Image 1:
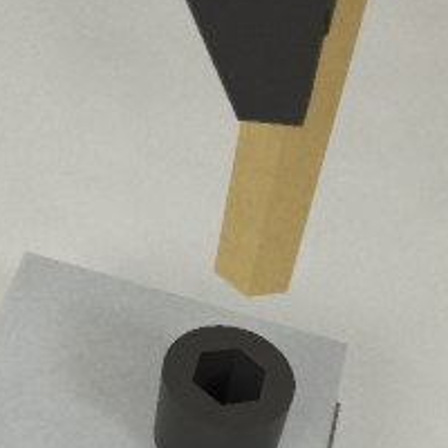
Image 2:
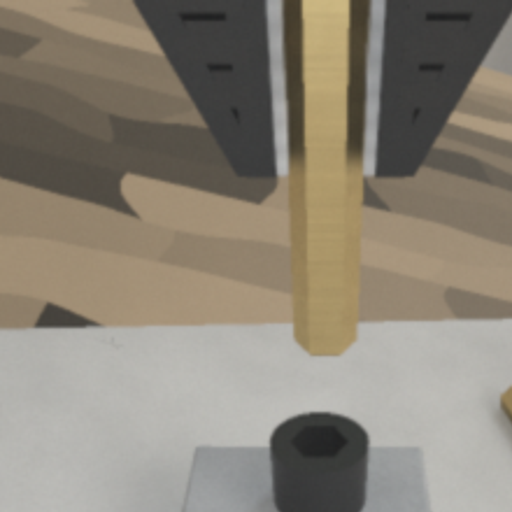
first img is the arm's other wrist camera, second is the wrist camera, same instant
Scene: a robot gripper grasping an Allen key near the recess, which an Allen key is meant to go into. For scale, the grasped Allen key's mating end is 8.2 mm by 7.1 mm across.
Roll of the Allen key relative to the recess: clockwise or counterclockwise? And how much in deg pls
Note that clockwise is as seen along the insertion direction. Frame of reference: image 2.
0°

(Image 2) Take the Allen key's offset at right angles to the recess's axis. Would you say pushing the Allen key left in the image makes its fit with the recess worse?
No

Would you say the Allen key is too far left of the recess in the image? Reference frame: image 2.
No
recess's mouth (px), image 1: (229, 376)
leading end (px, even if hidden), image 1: (253, 271)
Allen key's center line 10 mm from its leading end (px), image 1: (274, 181)
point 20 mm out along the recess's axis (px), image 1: (263, 229)
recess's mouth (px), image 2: (319, 441)
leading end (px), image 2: (325, 343)
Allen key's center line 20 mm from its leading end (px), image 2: (325, 175)
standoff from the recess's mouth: 15.8 mm
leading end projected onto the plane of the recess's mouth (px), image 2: (325, 441)
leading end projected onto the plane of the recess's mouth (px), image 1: (228, 382)

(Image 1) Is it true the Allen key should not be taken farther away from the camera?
No

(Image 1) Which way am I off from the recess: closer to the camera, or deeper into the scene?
Closer to the camera.
